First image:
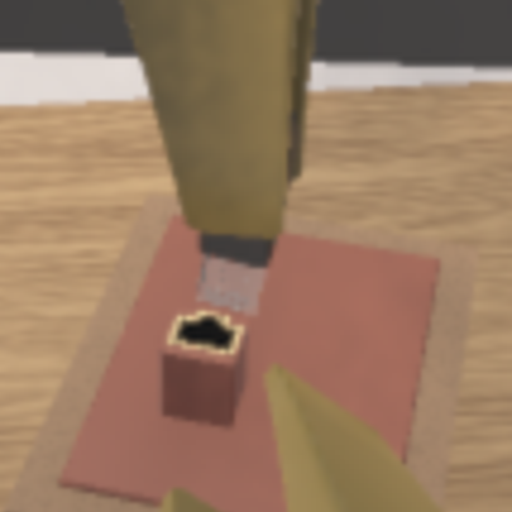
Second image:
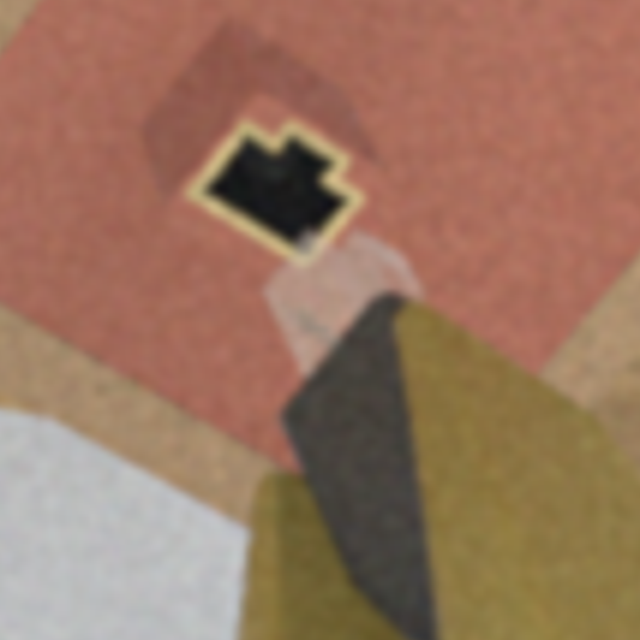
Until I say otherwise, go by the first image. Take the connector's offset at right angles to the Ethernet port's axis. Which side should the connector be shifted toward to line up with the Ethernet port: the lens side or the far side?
the far side
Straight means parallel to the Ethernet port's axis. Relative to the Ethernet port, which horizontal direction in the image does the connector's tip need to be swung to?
Right
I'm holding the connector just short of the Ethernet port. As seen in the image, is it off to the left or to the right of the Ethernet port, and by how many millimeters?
To the right, 4 mm
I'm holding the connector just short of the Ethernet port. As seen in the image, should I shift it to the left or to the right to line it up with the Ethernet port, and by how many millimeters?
To the left, 4 mm
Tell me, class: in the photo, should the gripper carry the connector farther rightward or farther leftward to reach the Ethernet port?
It should carry it farther leftward.
